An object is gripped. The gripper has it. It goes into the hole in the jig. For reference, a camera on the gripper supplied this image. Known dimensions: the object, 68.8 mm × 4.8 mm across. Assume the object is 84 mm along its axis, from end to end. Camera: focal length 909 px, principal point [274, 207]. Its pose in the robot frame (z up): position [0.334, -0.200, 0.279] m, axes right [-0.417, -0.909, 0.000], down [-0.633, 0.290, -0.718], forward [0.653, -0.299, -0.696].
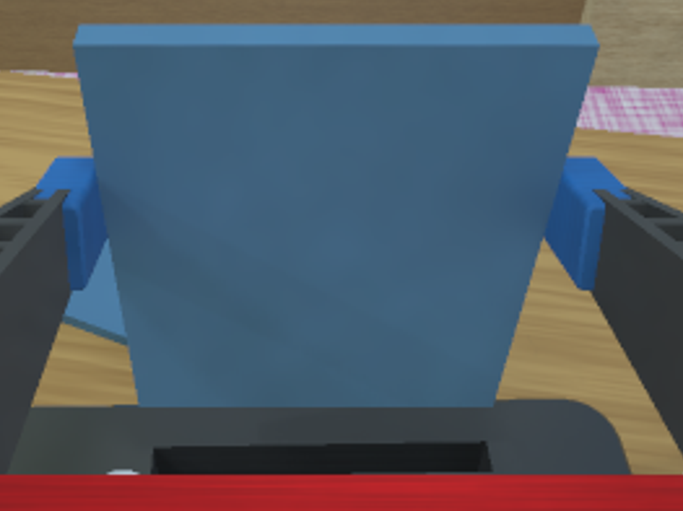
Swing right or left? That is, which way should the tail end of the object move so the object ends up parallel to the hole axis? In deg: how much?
0°
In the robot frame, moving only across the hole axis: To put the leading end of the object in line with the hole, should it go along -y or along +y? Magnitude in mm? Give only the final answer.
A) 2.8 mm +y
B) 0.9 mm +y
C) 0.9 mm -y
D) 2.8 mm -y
C
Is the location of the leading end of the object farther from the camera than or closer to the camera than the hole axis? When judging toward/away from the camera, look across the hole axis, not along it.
Farther
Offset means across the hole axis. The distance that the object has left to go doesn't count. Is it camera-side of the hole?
No.
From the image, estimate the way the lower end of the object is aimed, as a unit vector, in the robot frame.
[0.00, 0.00, -1.00]
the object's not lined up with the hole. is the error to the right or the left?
to the left
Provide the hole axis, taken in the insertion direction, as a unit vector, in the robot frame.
[0.00, 0.00, -1.00]
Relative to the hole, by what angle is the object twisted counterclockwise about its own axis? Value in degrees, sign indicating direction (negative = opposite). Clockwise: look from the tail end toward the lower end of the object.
-1
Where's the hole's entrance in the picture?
[321, 459]
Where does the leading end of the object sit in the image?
[315, 397]
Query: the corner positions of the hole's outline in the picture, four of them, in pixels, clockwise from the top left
[153, 447], [486, 441], [492, 471], [150, 477]
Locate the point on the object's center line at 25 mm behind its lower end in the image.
[319, 316]
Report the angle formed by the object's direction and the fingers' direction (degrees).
68
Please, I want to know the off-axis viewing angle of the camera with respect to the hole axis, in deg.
31
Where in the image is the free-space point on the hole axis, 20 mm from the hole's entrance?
[324, 405]
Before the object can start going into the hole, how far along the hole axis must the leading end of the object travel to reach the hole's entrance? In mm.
20.1 mm
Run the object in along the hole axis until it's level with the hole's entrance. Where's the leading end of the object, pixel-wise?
[312, 451]
